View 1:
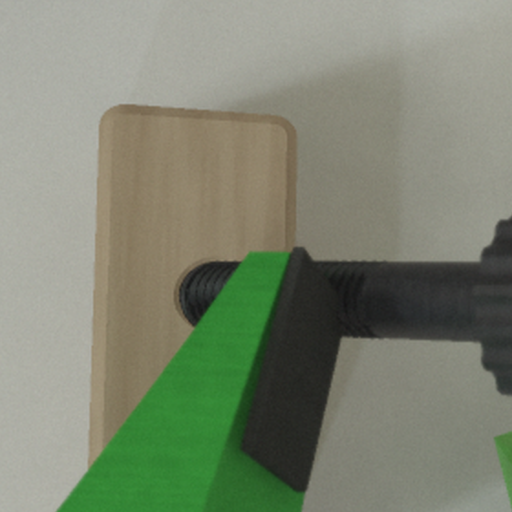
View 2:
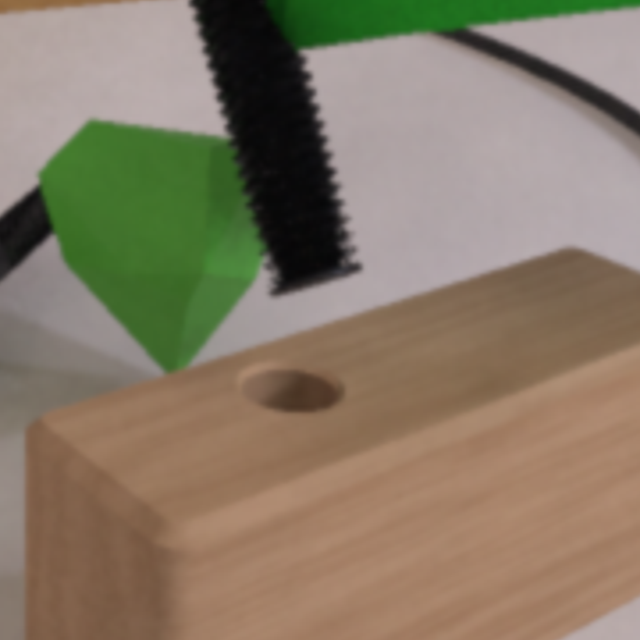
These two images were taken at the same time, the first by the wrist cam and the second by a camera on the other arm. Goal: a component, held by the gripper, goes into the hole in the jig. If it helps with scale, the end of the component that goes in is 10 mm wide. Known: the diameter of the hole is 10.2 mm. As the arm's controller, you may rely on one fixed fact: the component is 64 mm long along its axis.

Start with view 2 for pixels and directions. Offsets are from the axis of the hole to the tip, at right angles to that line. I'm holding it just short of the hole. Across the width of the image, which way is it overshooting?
To the right.
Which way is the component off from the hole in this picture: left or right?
right
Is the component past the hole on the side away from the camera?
No
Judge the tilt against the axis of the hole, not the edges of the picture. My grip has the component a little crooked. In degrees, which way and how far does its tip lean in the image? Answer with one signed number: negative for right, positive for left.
-22°
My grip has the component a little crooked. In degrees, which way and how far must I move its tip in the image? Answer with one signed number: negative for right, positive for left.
22°
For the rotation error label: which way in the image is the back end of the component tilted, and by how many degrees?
Left, 22°
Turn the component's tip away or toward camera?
away
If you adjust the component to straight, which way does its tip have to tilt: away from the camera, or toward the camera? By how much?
Away from the camera, 26 degrees
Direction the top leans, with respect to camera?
Away from the camera.
